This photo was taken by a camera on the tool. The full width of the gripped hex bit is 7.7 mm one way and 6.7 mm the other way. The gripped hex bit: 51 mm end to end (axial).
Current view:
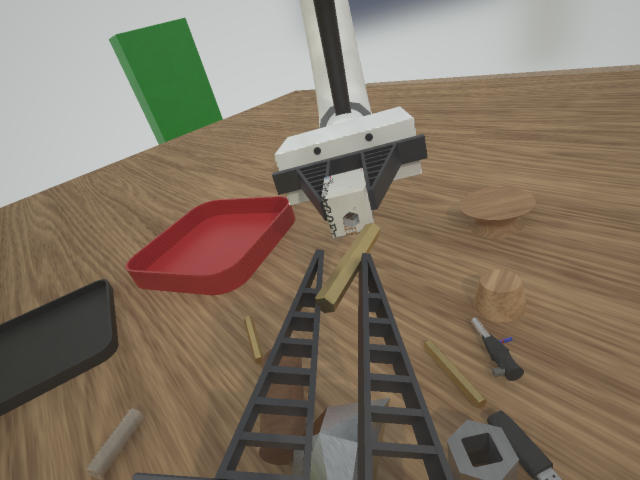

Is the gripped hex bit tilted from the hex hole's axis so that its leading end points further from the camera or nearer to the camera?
nearer
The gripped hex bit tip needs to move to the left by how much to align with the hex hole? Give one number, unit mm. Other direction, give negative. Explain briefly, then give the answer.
Leading end at (372, 229), hex hole at (351, 219)
Gap along the axis ≈ 9.3 mm
Pushed straight in, it lands at (371, 221)
Its miss has a component of 19.8 px to the right
Scale that way ≈ 2.26 px/mm
Offset = 19.8 / 2.26 = 8.8 mm
Answer: 8.8
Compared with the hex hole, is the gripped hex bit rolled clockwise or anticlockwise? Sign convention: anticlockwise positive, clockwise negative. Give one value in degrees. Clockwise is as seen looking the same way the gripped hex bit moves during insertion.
-17
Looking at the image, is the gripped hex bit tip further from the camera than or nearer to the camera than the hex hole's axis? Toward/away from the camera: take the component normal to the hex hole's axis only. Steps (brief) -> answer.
Leading end at (372, 229), hex hole at (351, 219)
Gap along the axis ≈ 9.3 mm
Pushed straight in, it lands at (371, 221)
Its miss has a component of 3.5 px further from the camera
Scale that way ≈ 2.08 px/mm
Offset = 3.5 / 2.08 = 1.7 mm
Answer: further
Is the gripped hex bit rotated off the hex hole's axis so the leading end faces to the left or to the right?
right
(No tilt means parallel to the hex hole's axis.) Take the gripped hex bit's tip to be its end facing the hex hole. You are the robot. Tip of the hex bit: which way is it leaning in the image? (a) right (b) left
a
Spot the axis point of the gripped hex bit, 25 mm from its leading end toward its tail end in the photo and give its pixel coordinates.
(352, 261)
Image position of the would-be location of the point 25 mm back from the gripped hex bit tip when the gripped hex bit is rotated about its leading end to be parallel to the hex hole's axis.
(377, 257)
